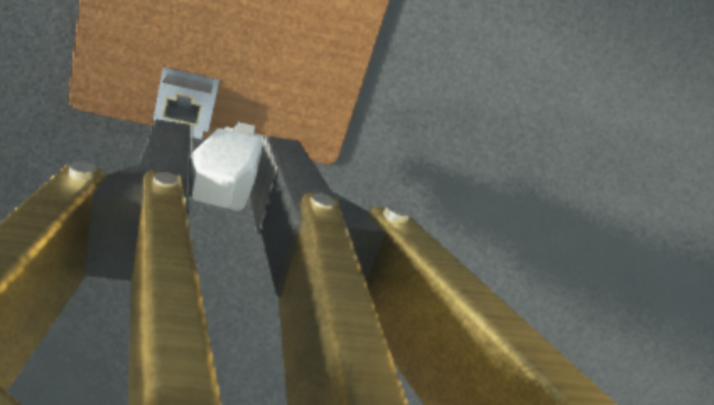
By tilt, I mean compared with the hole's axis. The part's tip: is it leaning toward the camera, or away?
away
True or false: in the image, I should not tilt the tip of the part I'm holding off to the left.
False
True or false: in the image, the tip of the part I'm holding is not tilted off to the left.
True
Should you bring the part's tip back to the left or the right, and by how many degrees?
The left, 9.3°
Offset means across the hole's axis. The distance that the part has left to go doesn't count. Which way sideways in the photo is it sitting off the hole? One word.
right
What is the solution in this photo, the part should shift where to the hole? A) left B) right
A
